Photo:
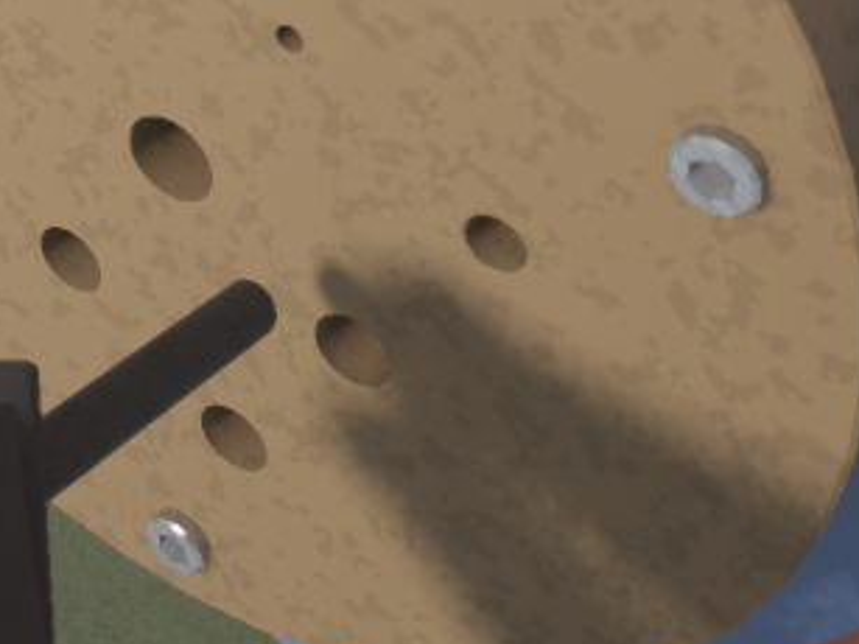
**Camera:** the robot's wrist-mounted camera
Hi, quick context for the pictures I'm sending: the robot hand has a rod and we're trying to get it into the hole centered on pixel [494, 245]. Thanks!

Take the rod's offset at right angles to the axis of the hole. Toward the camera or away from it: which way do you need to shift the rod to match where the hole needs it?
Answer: Toward
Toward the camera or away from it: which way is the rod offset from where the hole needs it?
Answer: Away
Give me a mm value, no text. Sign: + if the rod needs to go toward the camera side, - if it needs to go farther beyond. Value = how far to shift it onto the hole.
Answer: 10.9
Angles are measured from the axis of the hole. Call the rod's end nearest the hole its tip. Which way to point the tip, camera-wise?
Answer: Toward the camera.
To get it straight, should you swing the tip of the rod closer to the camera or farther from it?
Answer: closer
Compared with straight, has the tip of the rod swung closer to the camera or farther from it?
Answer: farther
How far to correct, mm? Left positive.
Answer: -9.8 mm
